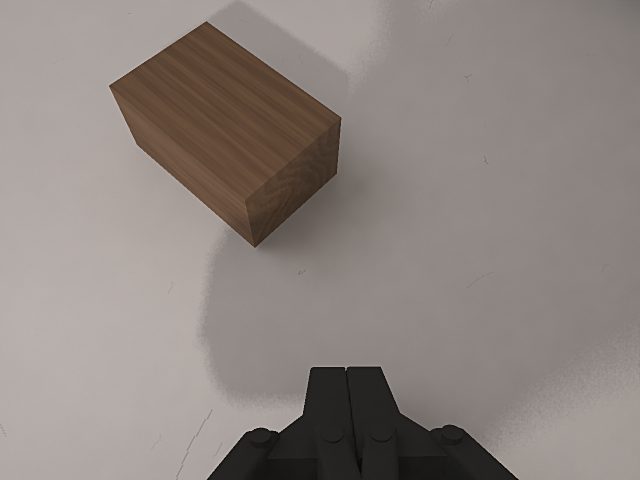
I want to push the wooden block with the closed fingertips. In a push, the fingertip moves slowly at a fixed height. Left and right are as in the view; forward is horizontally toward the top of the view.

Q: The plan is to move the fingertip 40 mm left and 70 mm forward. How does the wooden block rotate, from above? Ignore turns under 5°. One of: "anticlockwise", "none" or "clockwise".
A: clockwise
